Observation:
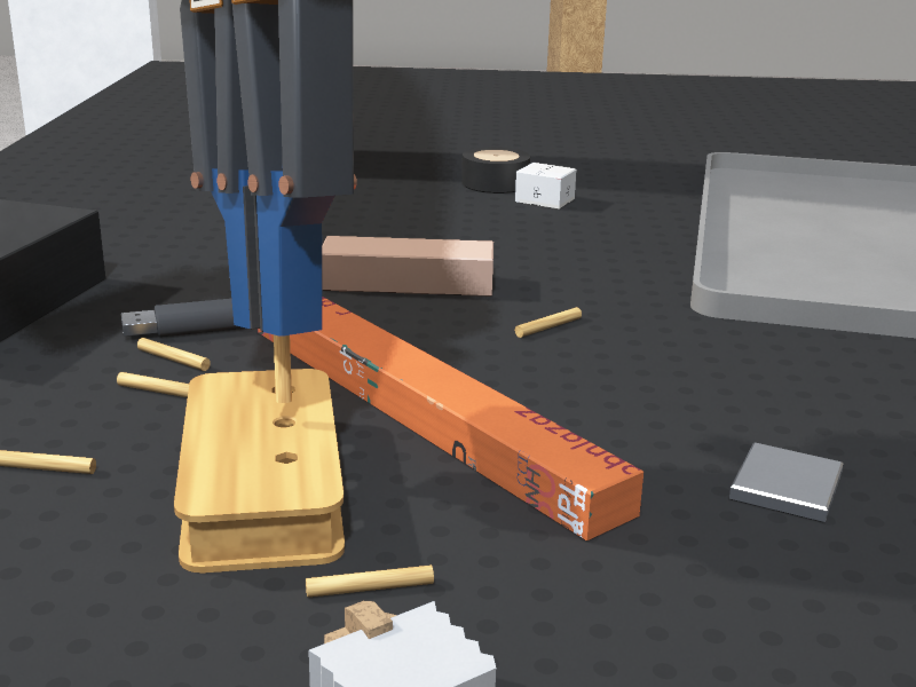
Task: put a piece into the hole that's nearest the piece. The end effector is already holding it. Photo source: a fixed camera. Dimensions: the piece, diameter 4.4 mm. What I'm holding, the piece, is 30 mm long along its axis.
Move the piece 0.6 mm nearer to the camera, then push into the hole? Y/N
No. Tilt the piece's tail end 13.2° nearer to the camera, pivoting on its tip. Then make that move, and slide it straight in.
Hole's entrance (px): (284, 421)
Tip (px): (283, 401)
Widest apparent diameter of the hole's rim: 21 px
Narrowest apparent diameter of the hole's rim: 10 px
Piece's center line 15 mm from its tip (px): (282, 348)
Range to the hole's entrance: 32.0 cm
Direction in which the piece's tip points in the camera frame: [0.01, 0.98, 0.19]
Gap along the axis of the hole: 6.1 mm
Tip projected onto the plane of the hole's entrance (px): (284, 420)
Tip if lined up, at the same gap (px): (284, 402)
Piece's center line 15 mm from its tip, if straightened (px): (281, 352)
